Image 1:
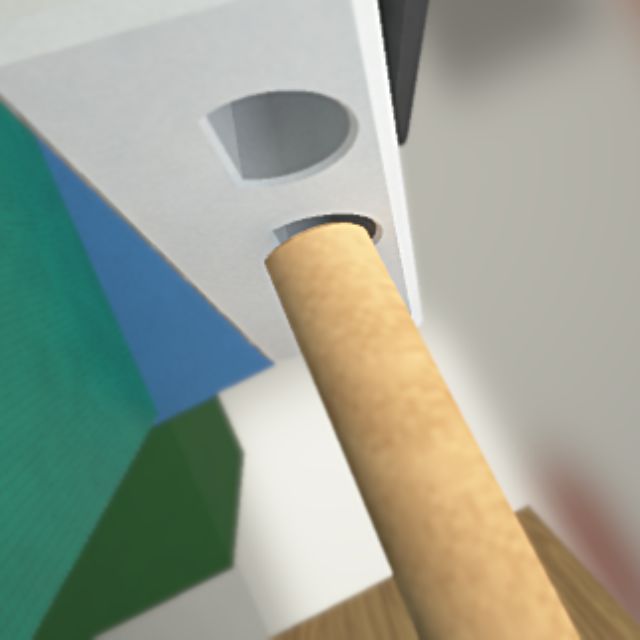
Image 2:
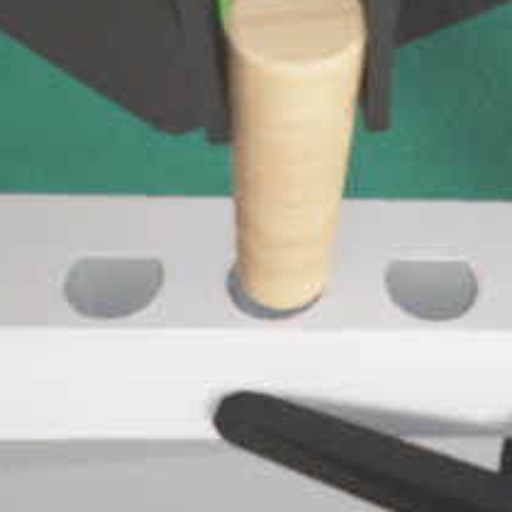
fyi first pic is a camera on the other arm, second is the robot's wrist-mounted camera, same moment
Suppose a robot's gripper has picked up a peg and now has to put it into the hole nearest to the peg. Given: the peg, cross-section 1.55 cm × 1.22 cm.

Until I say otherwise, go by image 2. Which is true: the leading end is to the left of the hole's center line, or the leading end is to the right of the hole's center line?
right

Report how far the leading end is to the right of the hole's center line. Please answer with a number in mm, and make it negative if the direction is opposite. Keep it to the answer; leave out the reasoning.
1.4

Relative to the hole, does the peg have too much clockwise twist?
No.

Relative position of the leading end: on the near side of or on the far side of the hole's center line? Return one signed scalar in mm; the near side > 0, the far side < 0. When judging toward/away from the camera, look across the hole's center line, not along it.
-1.0

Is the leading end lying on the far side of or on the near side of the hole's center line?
far side

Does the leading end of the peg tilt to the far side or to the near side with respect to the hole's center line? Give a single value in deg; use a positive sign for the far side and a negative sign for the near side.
13

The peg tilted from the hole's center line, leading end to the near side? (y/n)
no
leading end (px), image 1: x=310, y=254
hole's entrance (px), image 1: x=317, y=244
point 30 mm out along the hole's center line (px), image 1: x=369, y=497
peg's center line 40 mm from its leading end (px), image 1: x=471, y=604
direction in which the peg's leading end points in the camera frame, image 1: [-0.36, -0.75, 0.55]
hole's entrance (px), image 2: x=274, y=278
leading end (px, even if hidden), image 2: x=283, y=266
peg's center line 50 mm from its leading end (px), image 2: x=293, y=85
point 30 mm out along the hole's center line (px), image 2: x=274, y=150
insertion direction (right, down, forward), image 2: [-0.06, 0.74, 0.68]
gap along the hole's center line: 1.7 mm
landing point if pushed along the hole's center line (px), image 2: x=283, y=273
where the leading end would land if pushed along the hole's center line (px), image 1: x=308, y=242

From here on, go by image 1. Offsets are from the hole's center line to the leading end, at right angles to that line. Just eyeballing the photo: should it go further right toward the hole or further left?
It should go further right.

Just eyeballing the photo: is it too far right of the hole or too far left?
It's too far left.
